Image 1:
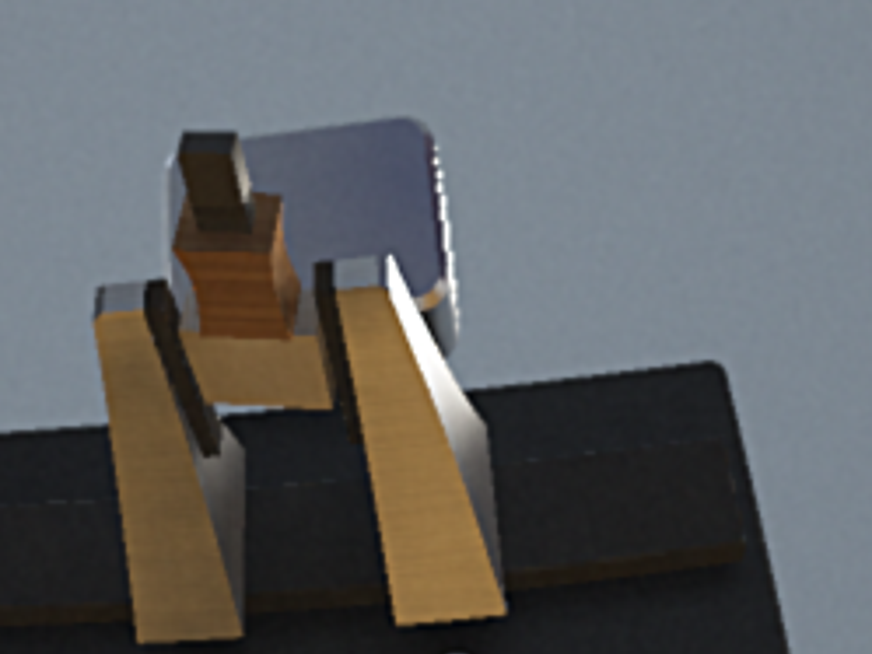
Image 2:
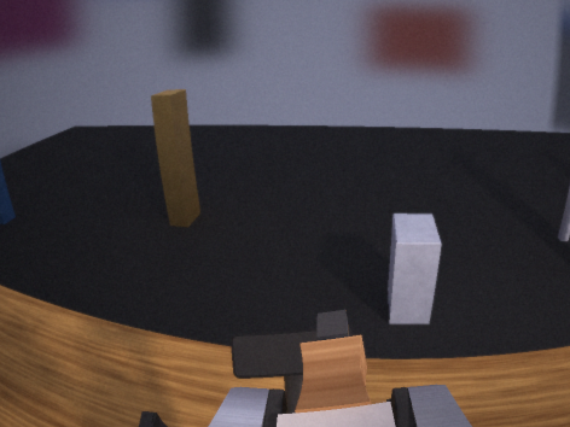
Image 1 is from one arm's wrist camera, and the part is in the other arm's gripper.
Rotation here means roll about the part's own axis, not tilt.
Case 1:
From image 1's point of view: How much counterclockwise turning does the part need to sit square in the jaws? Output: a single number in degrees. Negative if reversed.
+8
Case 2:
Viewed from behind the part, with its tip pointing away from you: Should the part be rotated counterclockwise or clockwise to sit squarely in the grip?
clockwise
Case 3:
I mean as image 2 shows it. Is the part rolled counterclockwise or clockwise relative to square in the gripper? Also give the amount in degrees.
8° counterclockwise
